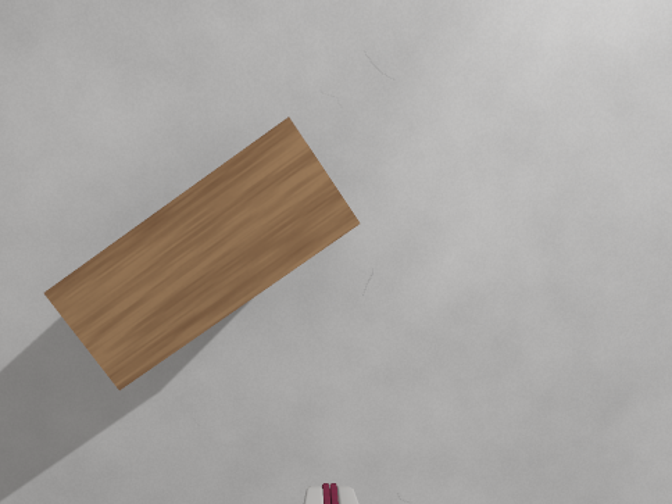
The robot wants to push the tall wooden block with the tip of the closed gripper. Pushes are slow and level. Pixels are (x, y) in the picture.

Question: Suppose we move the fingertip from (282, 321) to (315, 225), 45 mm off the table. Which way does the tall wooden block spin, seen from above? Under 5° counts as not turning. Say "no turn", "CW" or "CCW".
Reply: CCW

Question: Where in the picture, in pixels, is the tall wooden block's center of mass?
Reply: (216, 247)

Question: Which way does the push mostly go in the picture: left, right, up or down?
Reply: up
